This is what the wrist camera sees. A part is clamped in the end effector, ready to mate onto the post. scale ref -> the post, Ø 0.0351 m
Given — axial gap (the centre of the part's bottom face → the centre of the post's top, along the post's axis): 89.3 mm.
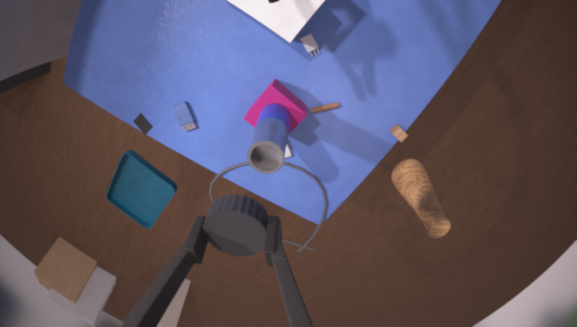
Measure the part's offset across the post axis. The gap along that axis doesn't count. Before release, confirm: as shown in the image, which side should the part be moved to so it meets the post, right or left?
Right
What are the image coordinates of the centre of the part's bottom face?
(239, 219)
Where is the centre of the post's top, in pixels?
(265, 158)
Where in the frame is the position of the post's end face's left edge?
(248, 153)
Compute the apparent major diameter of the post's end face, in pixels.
36 px
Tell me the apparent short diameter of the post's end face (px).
31 px
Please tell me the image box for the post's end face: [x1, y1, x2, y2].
[247, 141, 283, 173]
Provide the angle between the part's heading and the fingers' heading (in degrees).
4°
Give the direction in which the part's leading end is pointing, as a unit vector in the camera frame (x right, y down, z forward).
[0.03, -0.51, 0.86]
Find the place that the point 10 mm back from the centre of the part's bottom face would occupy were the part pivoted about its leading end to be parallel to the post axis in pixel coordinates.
(236, 230)
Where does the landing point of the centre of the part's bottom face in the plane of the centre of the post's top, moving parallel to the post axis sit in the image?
(257, 152)
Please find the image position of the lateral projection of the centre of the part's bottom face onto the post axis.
(251, 226)
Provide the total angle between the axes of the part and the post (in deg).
0°
